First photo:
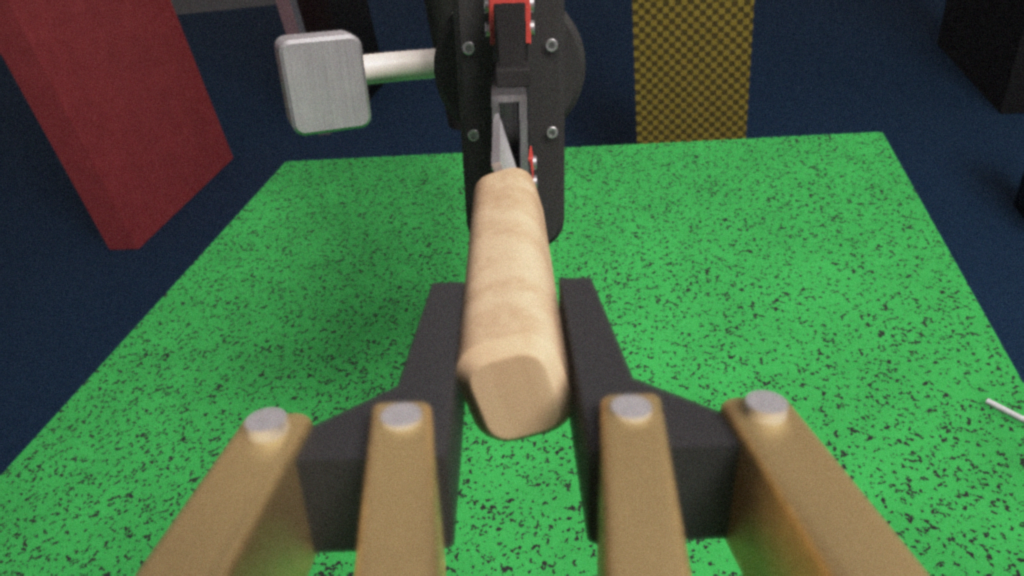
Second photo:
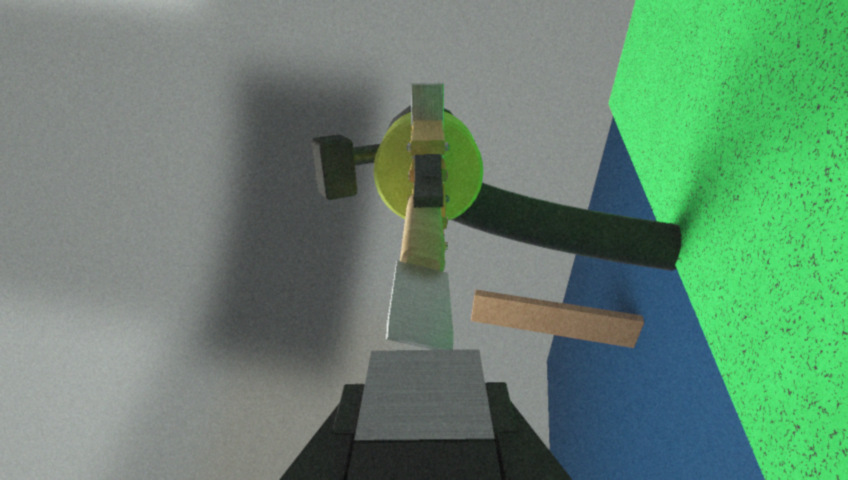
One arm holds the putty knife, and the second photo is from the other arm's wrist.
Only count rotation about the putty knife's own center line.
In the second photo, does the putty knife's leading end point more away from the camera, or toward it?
Toward
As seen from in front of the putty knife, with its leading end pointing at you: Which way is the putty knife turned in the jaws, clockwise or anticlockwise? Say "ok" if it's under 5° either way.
Clockwise
